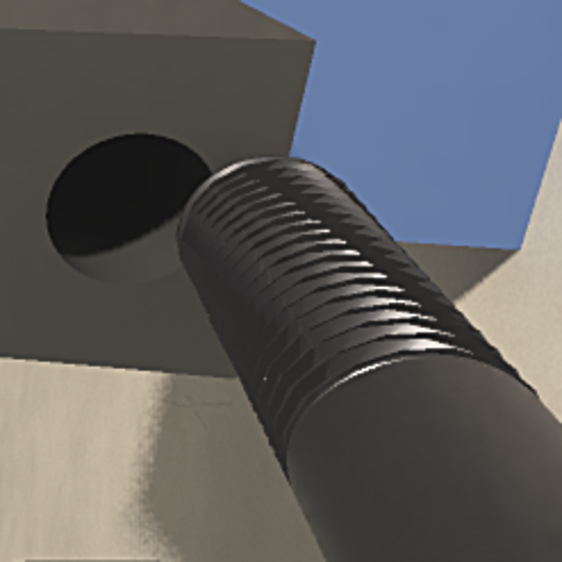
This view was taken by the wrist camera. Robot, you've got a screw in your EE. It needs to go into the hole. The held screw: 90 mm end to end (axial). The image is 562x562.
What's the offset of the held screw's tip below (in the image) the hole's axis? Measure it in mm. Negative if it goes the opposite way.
0
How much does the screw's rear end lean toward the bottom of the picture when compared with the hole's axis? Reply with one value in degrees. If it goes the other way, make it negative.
1.4
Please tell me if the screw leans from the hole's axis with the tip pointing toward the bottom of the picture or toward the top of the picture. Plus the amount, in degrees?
up, 1.4 deg
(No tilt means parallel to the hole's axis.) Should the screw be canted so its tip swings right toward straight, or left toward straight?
Left
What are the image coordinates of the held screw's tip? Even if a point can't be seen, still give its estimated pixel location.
[263, 227]
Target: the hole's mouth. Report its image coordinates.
[131, 210]
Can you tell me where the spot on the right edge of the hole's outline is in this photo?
[217, 216]
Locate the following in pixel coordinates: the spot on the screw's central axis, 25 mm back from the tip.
[331, 328]
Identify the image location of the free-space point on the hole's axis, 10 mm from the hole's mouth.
[154, 242]
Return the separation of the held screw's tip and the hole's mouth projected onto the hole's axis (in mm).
2 mm
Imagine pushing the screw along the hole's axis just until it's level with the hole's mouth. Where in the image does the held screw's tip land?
[257, 221]
